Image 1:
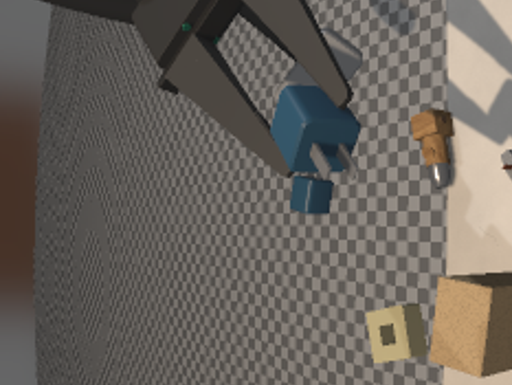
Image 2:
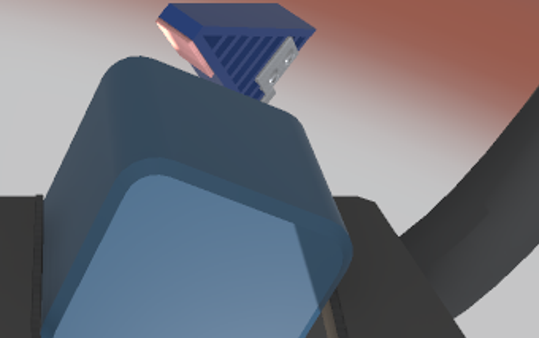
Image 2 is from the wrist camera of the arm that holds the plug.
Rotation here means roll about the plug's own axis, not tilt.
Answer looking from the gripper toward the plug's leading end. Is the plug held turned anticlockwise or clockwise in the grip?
Clockwise

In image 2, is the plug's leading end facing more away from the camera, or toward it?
Away

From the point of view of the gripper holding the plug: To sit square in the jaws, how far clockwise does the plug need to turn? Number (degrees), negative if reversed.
-23
